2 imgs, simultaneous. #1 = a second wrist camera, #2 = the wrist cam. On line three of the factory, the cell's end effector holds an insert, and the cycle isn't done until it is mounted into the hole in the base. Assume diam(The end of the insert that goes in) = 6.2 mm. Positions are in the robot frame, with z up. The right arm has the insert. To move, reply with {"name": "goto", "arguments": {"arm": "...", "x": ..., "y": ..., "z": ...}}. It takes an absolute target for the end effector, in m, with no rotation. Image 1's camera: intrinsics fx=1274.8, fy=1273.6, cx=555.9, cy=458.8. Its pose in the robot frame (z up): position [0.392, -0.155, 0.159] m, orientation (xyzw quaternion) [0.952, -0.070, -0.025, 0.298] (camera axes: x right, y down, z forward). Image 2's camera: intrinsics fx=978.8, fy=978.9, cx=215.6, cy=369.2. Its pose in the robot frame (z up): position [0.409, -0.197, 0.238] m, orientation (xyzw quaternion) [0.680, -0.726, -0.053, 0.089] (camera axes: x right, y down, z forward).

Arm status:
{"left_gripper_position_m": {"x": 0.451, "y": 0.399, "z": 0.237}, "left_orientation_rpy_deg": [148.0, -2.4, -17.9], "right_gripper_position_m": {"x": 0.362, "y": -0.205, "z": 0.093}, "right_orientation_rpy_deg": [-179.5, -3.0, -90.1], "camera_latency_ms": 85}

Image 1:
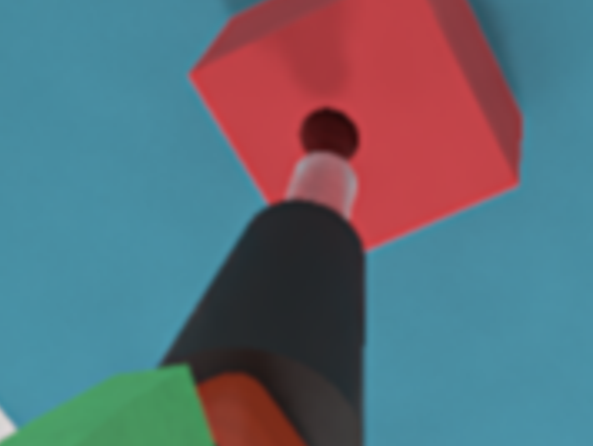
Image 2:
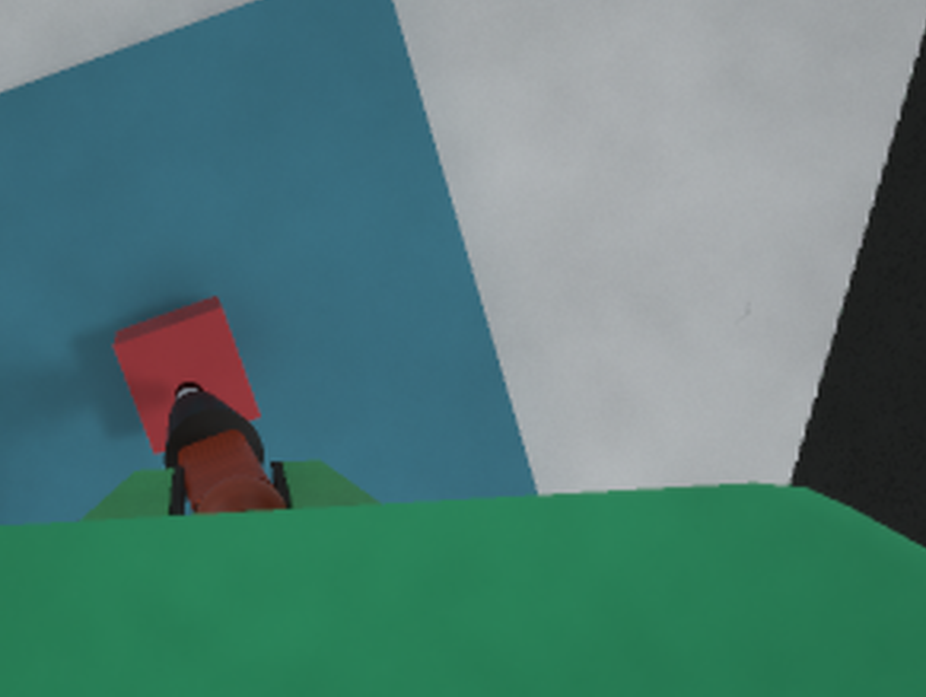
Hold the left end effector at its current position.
{"name": "goto", "arguments": {"arm": "left", "x": 0.451, "y": 0.399, "z": 0.237}}
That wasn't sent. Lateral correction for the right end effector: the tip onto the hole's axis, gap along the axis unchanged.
{"name": "goto", "arguments": {"arm": "right", "x": 0.360, "y": -0.205, "z": 0.093}}
